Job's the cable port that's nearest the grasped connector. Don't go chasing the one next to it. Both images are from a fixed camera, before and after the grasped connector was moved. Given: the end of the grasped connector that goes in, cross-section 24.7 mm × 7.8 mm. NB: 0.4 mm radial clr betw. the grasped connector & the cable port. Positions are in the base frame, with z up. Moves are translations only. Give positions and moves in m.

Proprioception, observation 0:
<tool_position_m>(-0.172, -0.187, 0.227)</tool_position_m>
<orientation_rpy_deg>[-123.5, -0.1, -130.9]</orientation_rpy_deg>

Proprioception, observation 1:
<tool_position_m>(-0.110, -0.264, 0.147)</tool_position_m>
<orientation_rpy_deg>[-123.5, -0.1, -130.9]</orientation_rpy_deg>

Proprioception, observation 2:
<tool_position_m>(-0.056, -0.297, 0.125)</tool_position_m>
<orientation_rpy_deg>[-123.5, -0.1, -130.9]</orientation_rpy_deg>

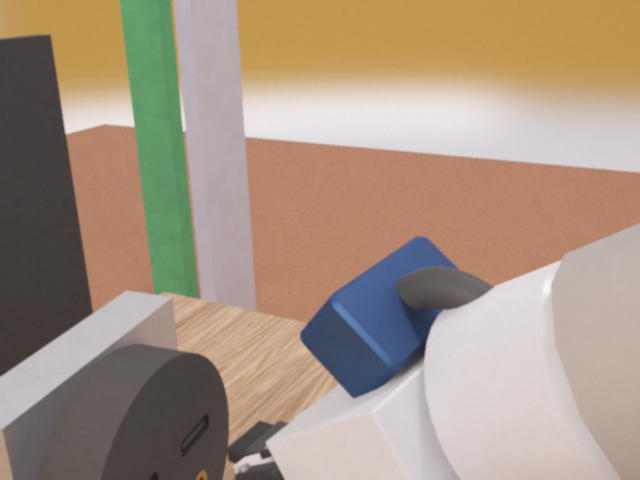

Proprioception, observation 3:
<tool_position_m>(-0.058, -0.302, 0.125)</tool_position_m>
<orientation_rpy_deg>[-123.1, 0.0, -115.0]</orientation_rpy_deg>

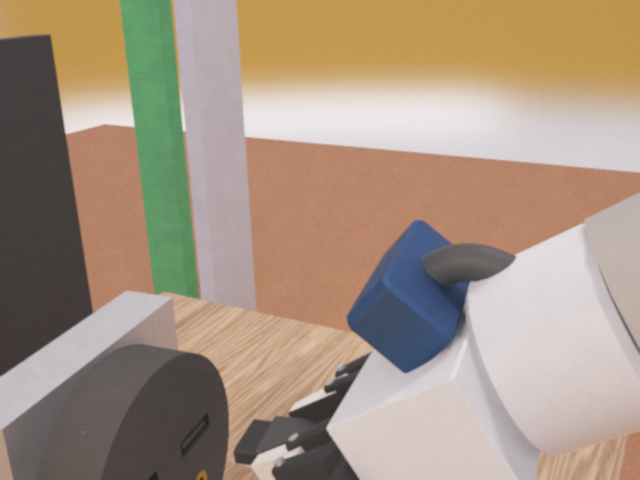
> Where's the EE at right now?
(-0.058, -0.302, 0.125)
